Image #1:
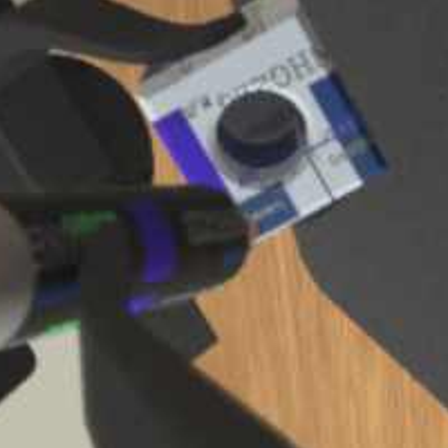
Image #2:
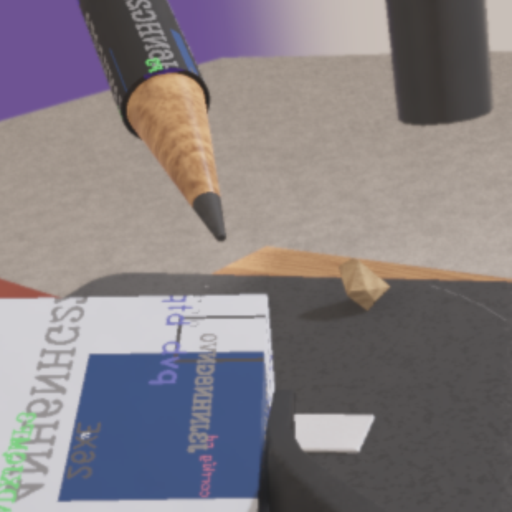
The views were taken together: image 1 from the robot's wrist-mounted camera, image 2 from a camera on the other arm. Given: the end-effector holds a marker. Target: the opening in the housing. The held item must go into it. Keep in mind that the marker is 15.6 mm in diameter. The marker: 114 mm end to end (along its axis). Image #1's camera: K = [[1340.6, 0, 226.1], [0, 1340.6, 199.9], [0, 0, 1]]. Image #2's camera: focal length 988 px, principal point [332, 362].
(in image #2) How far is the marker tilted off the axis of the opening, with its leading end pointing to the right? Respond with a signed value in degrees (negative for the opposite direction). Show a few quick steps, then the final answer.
Leading end at [221, 238]
50 mm back along its center line: [140, 44]
If it were straight, that would be at [238, 67]
The difference has a component of 99.6 px to the left
At about 5.54 px/mm, that's 99.6 / 5.54 = 18.0 mm
Its back end leans asin(18.0 / 50) = 21° that way, so its leading end points to the right
Answer: 21
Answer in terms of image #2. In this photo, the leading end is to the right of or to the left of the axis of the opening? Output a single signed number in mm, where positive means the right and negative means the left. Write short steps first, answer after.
Leading end at [221, 238], opening at [152, 373]
Gap along the axis ≈ 22.2 mm
Pushed straight in, it lands at [211, 342]
Its miss has a component of 54.2 px to the right
Scale that way ≈ 7.25 px/mm
Offset = 54.2 / 7.25 = 7.5 mm
Answer: 7.5
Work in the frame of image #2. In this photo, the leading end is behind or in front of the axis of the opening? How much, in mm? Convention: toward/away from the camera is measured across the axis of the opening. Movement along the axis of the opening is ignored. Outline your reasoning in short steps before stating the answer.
Image #2: leading end at [221, 238], opening at [152, 373]
Image #1: leading end at [258, 228], opening at [261, 137]
Let g be the gap along the axis, d the offset away from image #2's camera, and s the offset to the right in image #2
s ≈ 7.5 mm
In image #2 it looks 21.8 mm out along the axis: 0.74 g - 0.67 d + 0.02 s = 21.8
In image #1 it looks -1.9 mm across the axis (right is positive): 0.81 d + 0.58 s = -1.9
Solving: g = 22.3 mm, d = -7.7 mm
Answer: 7.7 mm in front
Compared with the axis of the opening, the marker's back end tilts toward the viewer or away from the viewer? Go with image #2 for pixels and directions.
Toward
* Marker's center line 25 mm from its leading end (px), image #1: [213, 235]
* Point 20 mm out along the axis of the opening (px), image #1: [263, 163]
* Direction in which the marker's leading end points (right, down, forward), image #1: [0.29, -0.02, 0.96]
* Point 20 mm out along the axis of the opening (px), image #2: [167, 278]
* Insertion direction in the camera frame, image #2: [0.01, 0.73, -0.69]
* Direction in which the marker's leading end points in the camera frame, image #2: [0.35, 0.77, -0.54]
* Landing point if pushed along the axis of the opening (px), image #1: [256, 195]
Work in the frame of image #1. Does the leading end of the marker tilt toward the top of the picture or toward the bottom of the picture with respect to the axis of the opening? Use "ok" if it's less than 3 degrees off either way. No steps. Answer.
Down
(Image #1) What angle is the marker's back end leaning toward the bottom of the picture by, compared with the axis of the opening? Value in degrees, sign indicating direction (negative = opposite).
-13
